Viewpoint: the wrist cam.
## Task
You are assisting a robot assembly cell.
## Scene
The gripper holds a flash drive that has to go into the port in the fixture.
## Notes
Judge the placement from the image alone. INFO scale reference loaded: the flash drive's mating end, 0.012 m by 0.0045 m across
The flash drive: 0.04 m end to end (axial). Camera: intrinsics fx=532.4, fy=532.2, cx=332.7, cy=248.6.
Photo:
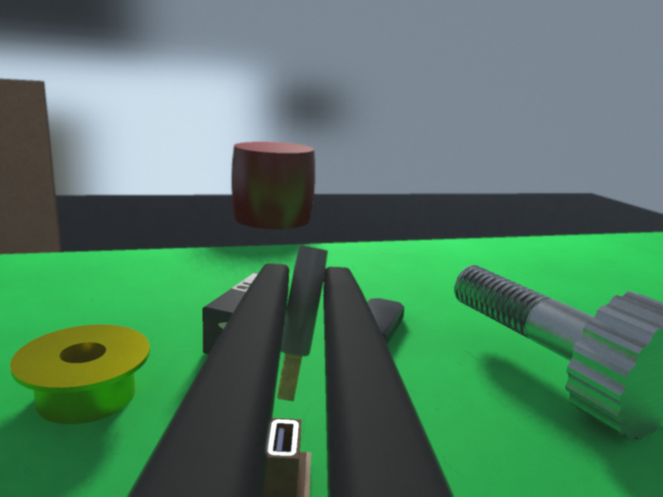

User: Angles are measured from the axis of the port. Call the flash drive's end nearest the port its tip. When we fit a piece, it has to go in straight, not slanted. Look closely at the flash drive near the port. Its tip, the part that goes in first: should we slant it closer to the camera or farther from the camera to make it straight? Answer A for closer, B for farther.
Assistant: B

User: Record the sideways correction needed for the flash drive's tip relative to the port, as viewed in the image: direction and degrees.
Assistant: Right, 8.3°

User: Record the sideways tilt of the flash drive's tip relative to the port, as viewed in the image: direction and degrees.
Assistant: Left, 8.3°
